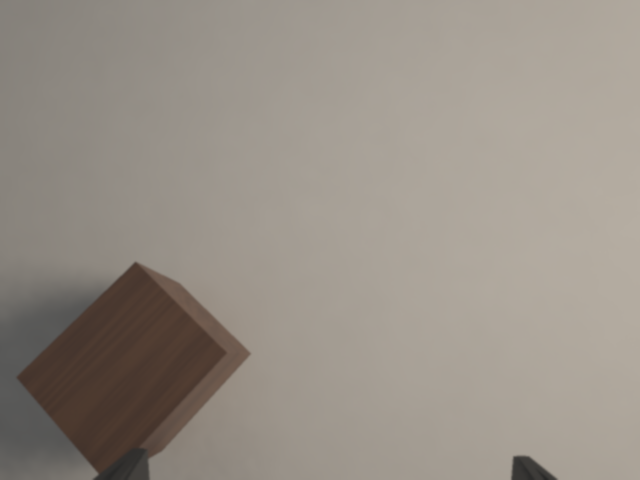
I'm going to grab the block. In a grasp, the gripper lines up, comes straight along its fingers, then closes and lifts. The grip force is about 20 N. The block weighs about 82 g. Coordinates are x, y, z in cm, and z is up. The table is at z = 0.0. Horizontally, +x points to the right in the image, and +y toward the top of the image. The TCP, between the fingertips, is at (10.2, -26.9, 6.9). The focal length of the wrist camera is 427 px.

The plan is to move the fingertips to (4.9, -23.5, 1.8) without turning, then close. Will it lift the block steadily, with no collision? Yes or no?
No

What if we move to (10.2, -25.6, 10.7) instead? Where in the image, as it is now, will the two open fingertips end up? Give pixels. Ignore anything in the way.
(83, 440) and (578, 449)
